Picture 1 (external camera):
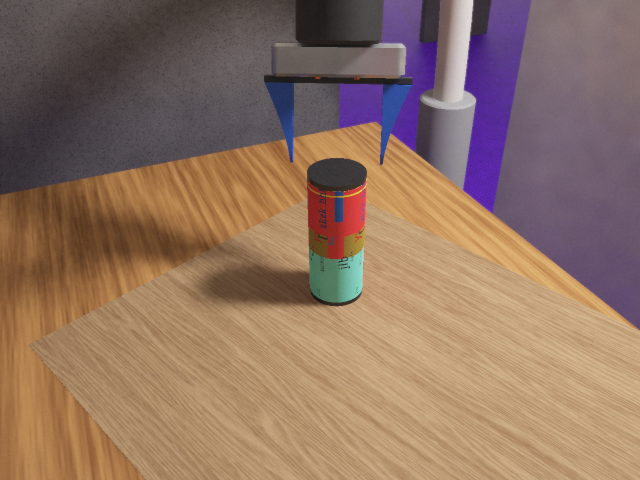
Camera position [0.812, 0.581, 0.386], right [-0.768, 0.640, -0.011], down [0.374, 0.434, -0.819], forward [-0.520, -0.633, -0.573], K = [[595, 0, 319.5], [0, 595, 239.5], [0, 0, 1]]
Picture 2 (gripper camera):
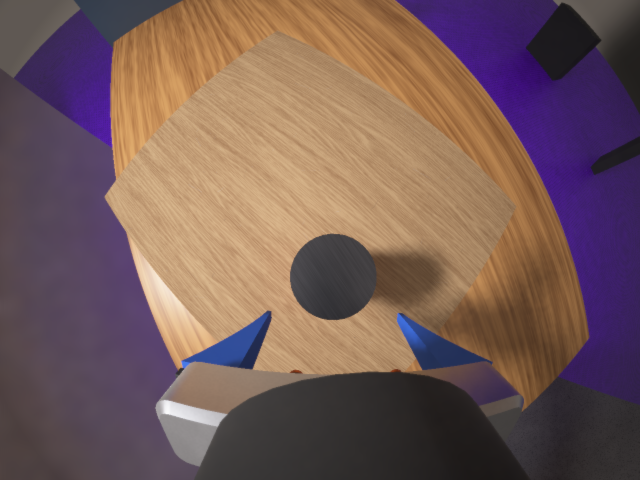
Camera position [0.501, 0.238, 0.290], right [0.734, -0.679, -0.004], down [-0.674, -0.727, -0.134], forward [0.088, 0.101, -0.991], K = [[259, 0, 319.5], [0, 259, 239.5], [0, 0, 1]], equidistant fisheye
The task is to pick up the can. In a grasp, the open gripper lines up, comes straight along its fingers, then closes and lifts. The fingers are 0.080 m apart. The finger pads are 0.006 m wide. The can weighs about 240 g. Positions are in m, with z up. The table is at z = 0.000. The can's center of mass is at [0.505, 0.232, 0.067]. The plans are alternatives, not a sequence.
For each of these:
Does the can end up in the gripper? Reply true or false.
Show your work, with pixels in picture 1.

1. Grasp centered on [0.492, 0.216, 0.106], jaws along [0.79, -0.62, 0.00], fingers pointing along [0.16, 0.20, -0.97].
Open fingertips: [293, 188] and [378, 186]
Their height above the table: 0.106 m
Way in: clear.
The fingers overlap it by 0.029 m from their tips.
They meet a corner or a slope.
That's too steep for friction to hold.
Answer: false

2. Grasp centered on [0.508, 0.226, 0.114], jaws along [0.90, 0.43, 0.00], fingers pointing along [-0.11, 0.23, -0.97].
Open fingertips: [312, 211] and [348, 170]
Their height above the table: 0.114 m
Way in: clear.
The fingers overlap it by 0.021 m from their tips.
Width at the pads: 0.052 m
Once gripped, the pads press on it about 10° from head-on.
Weight: about 240 g
Center of mass: [336, 234]
The pads can hold that.
Answer: true

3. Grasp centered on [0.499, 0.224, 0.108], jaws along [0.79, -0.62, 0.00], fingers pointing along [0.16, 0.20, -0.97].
Open fingertips: [293, 192] and [380, 190]
Their height above the table: 0.108 m
Way in: clear.
The fingers overlap it by 0.028 m from their tips.
Width at the pads: 0.050 m
Once gripped, the pads press on it about 15° from head-on.
Weight: about 240 g
Center of mass: [336, 234]
The pads can hold that.
Answer: true

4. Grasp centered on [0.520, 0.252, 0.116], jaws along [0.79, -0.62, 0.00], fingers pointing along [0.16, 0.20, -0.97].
Open fingertips: [293, 205] and [385, 203]
Their height above the table: 0.116 m
Way in: clear.
The fingers overlap it by 0.020 m from their tips.
They meet a corner or a slope.
That's too steep for friction to hold.
Answer: false

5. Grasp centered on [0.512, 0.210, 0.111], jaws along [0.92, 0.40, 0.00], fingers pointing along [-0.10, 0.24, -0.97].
Open fingertips: [294, 208] and [334, 169]
Their height above the table: 0.111 m
Way in: clear.
The fingers overlap it by 0.024 m from their tips.
They meet a corner or a slope.
That's too steep for friction to hold.
Answer: false
